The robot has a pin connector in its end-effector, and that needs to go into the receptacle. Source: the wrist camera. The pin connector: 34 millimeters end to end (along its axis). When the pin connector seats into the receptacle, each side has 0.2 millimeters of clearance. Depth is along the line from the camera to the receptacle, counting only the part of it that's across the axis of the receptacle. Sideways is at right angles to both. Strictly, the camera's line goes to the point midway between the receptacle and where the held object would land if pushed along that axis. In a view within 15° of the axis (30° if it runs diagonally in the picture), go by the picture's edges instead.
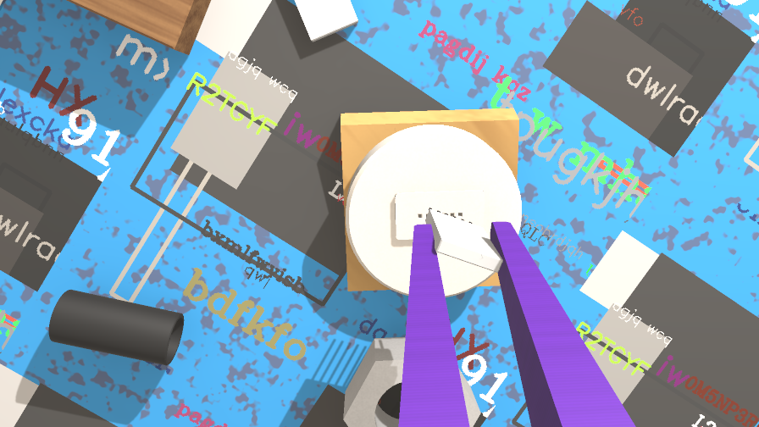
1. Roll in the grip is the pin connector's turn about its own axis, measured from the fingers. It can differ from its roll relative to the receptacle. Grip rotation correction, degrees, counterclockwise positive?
+22°
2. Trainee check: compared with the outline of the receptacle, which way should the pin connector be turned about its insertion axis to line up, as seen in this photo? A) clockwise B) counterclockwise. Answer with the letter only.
B
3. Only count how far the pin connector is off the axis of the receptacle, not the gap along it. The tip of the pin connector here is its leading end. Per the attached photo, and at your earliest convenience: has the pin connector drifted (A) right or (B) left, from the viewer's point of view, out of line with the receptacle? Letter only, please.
A
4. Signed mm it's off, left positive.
-3 mm
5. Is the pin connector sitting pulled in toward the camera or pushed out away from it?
Pulled in toward the camera, 2 mm.
